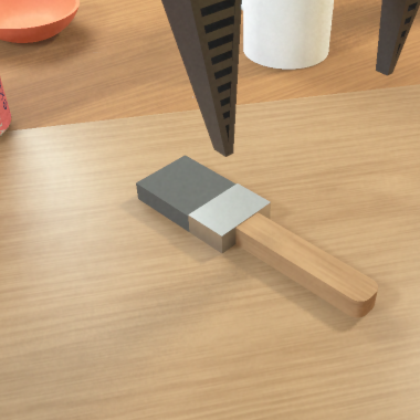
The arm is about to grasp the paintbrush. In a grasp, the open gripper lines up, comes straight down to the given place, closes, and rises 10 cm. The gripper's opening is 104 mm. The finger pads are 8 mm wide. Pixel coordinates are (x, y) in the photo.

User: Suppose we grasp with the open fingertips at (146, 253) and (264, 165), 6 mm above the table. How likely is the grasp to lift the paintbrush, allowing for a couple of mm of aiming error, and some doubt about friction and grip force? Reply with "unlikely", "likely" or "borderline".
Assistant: likely
